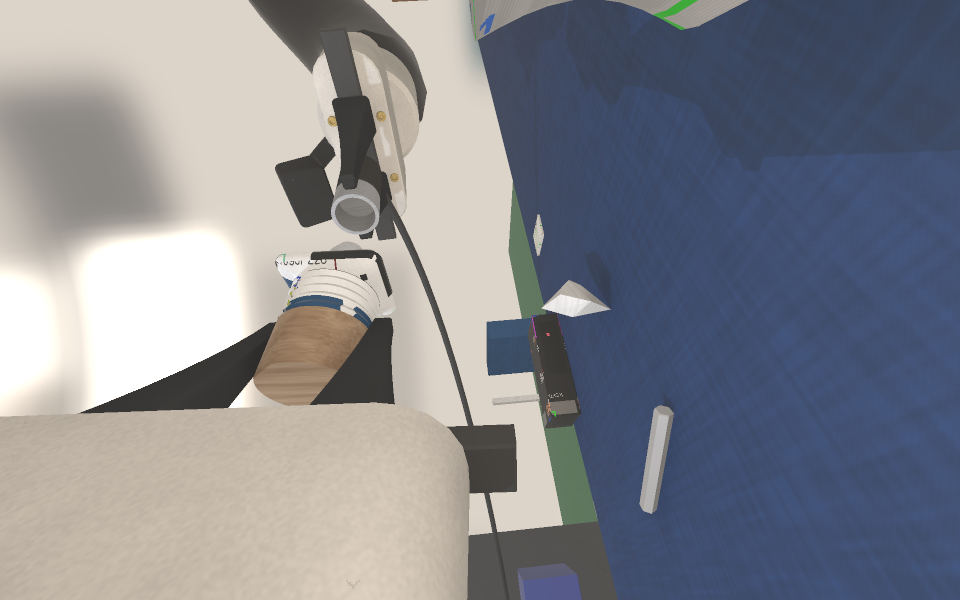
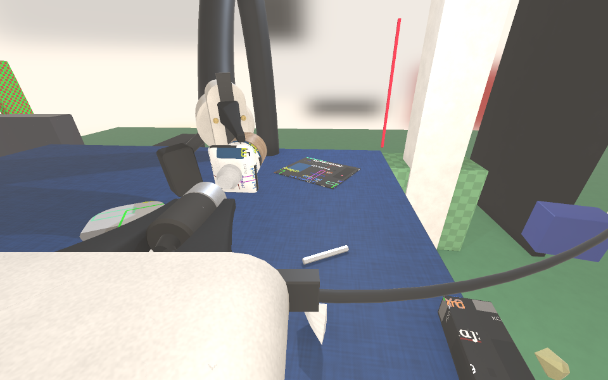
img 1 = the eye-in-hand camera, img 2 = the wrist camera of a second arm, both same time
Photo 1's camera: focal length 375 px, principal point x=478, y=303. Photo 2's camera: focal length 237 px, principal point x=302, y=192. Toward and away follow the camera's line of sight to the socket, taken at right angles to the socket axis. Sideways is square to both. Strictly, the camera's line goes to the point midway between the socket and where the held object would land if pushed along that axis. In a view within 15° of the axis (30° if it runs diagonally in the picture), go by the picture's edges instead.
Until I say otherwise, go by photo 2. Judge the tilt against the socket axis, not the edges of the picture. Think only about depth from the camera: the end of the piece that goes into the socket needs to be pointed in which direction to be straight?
Toward the camera
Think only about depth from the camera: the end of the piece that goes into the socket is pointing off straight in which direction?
Away from the camera
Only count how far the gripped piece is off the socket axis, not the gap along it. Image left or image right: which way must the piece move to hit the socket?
Image left
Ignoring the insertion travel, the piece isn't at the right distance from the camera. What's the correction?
Move it farther from the camera.
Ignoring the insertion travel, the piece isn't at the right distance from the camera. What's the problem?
It's too close to the camera.
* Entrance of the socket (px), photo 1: x=355, y=215
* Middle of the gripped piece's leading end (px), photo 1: x=350, y=251
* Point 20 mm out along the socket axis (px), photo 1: x=351, y=242
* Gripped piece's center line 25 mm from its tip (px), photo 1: x=336, y=299
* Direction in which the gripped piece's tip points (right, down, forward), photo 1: [-0.02, -0.76, 0.65]
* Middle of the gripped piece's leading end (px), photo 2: x=225, y=182
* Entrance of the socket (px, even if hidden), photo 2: x=208, y=198
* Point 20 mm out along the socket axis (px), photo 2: x=220, y=185
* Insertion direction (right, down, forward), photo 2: [0.00, 0.39, -0.92]
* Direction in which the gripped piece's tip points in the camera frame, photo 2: [-0.07, 0.51, -0.86]
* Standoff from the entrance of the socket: 22.8 mm
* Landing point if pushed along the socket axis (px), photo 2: x=212, y=197
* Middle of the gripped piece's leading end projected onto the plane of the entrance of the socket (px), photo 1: x=355, y=219
